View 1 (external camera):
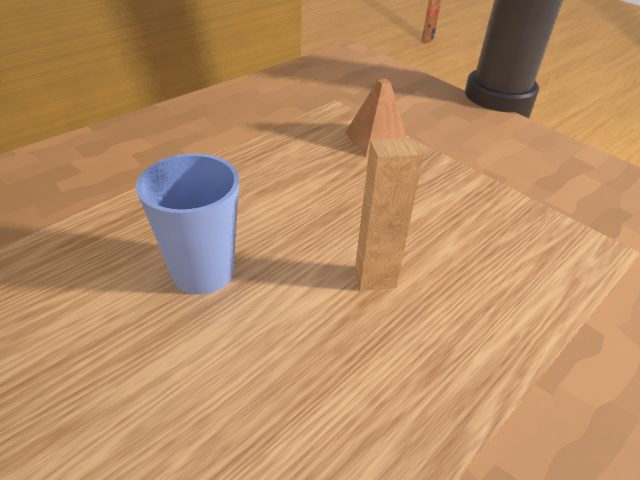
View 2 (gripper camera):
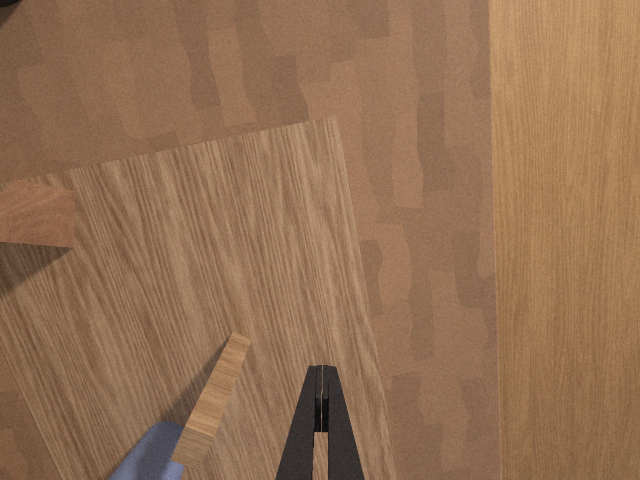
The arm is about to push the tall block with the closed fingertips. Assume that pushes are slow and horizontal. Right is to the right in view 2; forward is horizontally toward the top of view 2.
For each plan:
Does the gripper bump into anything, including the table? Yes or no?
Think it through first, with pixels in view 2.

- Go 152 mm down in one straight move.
Path of the gripper's tip: (322, 380) to (324, 254)
Height above the table: 213 mm to 61 mm
Nothing is in the way.
Answer: No
